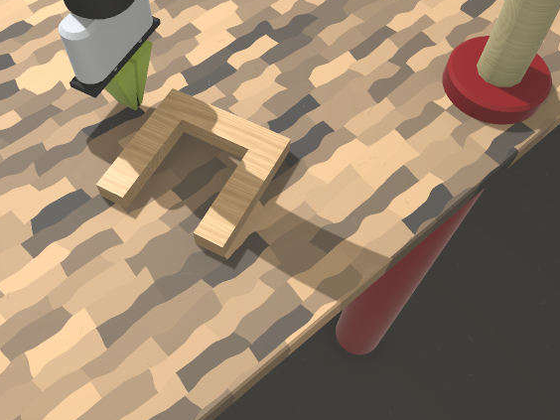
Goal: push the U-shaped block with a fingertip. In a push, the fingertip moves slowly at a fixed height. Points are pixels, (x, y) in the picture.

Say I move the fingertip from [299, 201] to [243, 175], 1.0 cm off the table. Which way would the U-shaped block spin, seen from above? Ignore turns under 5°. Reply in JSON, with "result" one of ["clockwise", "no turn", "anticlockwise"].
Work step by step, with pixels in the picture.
In the picture, it goes mostly left.
The center of mass is at [202, 158].
The push's line passes through the center of mass.
Pushing left, through the center of mass, slides it with almost no turn.
Answer: {"result": "no turn"}
